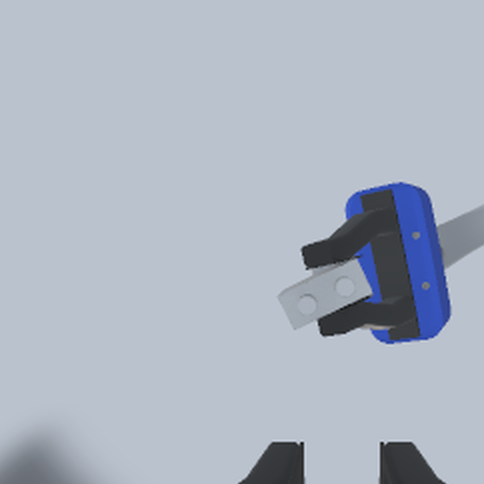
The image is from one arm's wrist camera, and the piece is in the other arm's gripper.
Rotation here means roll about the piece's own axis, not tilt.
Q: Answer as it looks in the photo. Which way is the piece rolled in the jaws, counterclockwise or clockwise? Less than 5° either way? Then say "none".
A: counterclockwise
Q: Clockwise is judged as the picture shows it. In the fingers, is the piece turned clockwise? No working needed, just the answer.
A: no
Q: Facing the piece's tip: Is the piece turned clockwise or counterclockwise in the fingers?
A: counterclockwise
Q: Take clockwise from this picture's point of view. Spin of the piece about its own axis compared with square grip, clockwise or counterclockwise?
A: counterclockwise
